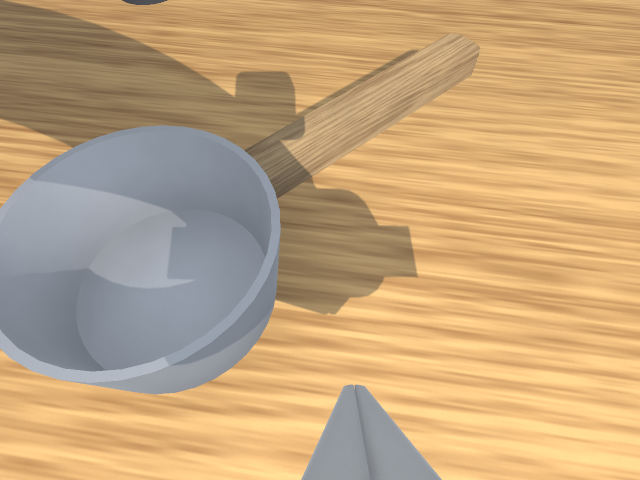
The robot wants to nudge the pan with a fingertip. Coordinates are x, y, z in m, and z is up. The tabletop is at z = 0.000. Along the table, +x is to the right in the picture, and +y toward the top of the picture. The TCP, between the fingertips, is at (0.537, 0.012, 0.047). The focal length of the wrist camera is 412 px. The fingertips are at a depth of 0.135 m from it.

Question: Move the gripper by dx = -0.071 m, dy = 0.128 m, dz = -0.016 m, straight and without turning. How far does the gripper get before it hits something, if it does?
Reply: About 0.049 m

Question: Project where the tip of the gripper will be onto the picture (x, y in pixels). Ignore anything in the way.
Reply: (204, 138)

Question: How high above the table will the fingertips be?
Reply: 0.032 m

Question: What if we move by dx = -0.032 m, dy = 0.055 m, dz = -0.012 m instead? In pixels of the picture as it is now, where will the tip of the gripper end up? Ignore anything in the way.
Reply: (270, 259)

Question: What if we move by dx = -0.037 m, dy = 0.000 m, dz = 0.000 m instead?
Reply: (239, 390)

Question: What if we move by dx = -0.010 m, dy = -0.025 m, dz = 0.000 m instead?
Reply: (323, 478)

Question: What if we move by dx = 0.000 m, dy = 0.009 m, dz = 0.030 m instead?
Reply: (359, 335)

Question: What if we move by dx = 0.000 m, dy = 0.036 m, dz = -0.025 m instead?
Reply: (346, 313)

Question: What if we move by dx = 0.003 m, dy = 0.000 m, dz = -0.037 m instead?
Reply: (355, 409)

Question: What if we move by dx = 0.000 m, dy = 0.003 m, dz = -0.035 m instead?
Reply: (348, 400)
